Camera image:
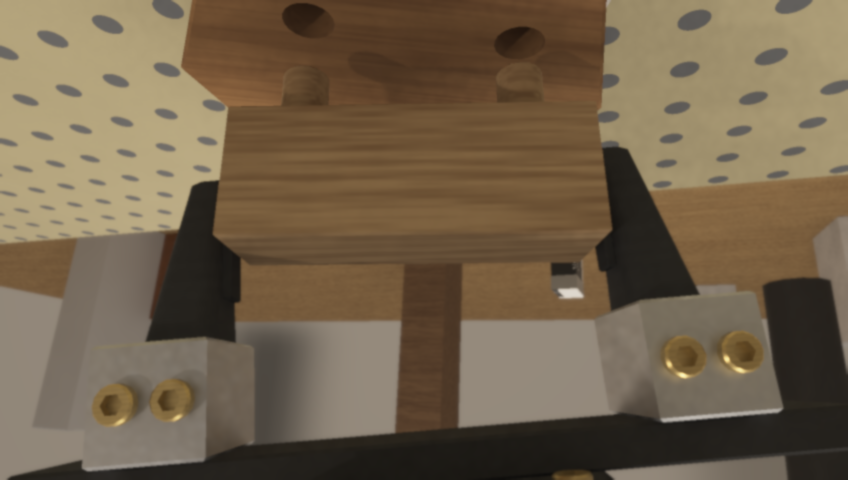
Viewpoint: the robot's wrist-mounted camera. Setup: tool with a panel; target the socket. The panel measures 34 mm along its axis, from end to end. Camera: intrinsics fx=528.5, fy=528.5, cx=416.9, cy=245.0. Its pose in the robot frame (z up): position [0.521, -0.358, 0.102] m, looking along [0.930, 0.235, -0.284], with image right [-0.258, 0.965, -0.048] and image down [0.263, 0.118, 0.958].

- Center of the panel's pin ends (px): (412, 75)
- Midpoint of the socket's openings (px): (415, 32)
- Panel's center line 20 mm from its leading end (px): (412, 173)
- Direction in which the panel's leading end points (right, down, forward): [0.00, -0.95, 0.30]

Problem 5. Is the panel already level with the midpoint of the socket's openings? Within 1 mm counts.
No
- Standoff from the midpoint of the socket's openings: 8 mm
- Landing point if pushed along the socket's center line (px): (414, 41)

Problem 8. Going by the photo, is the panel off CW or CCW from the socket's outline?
It's off 6.7° CCW.

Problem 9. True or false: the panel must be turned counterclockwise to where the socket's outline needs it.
False

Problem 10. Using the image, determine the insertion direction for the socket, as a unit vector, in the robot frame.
[0.00, 0.00, -1.00]

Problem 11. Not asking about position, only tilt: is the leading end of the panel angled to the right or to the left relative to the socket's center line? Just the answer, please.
Left

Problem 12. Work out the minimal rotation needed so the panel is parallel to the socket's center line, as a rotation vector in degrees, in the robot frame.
[3, 2, 0]

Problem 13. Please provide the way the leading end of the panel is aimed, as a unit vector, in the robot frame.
[0.03, -0.05, -1.00]

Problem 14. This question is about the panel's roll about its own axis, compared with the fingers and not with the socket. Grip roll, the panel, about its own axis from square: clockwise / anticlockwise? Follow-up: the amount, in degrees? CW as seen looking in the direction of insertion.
0.3° clockwise

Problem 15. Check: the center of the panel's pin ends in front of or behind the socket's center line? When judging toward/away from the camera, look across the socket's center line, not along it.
Behind

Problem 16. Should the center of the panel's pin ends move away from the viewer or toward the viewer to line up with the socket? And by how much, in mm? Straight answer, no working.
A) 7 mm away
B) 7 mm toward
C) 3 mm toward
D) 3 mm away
C

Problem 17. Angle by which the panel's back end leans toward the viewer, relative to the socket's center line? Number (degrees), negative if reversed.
1.3
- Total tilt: 3.3°
